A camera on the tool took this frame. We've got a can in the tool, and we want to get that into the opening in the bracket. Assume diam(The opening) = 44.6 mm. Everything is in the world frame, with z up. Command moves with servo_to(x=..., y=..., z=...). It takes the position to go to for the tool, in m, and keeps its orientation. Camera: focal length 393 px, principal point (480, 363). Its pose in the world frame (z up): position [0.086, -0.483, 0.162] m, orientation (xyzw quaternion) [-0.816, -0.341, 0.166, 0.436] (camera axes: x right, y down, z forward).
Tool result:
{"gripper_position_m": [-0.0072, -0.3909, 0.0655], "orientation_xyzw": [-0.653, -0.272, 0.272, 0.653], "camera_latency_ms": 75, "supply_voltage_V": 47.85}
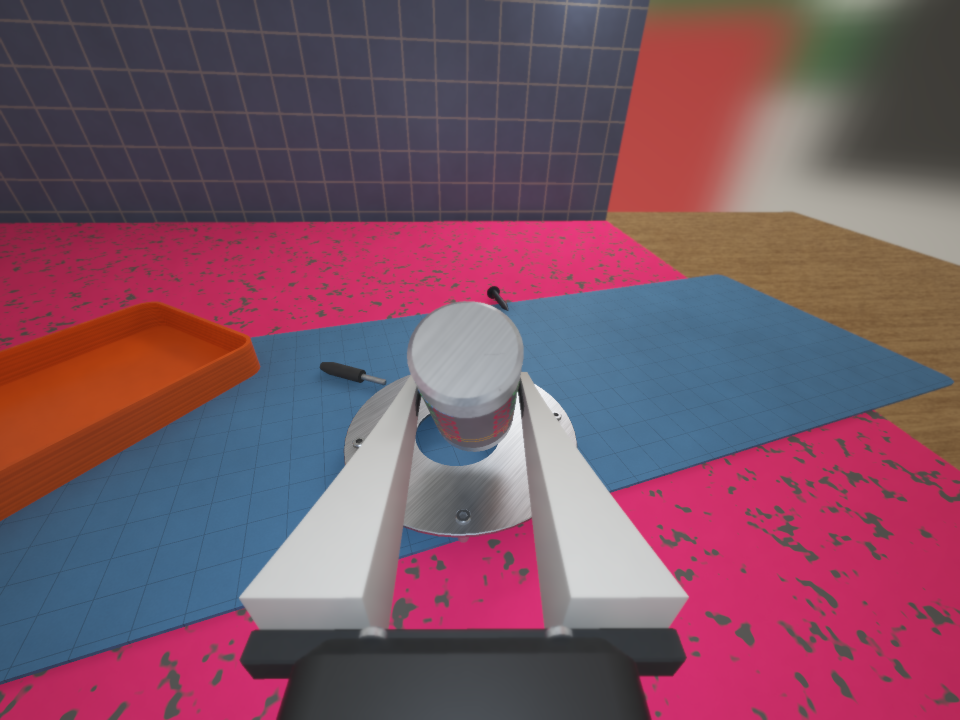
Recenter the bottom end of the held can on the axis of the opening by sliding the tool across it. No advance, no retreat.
servo_to(x=-0.0164, y=-0.3936, z=0.0655)
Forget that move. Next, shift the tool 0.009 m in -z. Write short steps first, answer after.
Now at [-0.0072, -0.3909, 0.0655]
Move by [0.0000, 0.0000, -0.0090]
x: -0.0072 + 0.0000 = -0.0072
y: -0.3909 + 0.0000 = -0.3909
z: 0.0655 - 0.0090 = 0.0565
Final answer: servo_to(x=-0.0072, y=-0.3909, z=0.0565)
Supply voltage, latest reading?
47.85 V
